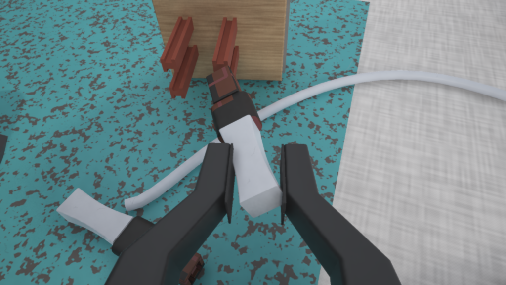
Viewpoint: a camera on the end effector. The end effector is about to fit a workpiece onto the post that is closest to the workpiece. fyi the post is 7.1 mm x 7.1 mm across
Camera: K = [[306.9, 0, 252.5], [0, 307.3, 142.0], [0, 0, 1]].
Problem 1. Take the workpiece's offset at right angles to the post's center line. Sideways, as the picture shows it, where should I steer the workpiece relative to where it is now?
Further left
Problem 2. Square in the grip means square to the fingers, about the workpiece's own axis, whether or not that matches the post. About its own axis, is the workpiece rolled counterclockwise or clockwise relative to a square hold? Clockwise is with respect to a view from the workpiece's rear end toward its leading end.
Counterclockwise
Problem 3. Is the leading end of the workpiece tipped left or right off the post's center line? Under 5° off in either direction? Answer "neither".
Left
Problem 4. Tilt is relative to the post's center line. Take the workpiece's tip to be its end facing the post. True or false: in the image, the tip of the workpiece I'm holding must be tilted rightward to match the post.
True
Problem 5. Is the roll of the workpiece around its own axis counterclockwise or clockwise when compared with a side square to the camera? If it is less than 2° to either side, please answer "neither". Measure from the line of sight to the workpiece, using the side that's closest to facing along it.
Counterclockwise
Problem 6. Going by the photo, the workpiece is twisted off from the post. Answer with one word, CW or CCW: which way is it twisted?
CCW
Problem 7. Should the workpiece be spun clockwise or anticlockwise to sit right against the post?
clockwise
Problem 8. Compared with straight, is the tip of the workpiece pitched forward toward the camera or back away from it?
The tip is pitched back away from the camera.
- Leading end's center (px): (222, 79)
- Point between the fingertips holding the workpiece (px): (257, 156)
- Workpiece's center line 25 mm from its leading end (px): (234, 116)
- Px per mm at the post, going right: 2.2
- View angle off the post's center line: 38°
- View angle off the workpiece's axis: 36°
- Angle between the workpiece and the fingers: 17°
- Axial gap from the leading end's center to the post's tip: 8.8 mm
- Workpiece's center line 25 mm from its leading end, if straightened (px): (213, 120)
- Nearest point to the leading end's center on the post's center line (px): (217, 79)
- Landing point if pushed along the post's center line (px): (225, 67)
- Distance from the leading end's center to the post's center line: 2.1 mm
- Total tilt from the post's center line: 20°
